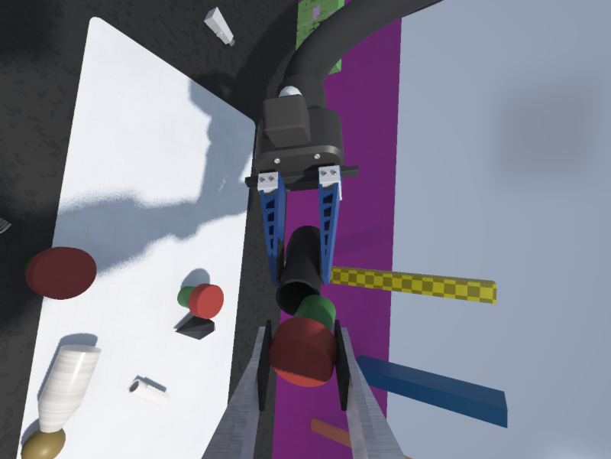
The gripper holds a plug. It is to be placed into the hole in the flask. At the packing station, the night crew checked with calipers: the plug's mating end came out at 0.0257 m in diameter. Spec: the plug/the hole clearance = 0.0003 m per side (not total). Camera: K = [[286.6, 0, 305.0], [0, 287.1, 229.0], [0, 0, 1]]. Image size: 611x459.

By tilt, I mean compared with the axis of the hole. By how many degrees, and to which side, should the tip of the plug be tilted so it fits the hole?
10.1° to the left

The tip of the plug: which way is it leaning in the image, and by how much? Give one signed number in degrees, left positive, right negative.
-10.1°

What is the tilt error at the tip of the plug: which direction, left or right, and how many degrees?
Right, 10.1°

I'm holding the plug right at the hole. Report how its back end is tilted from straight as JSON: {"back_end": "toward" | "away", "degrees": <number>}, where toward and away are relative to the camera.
{"back_end": "away", "degrees": 4.8}

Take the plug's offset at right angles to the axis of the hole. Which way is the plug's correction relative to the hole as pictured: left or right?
Left

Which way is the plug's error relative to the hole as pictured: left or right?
Right
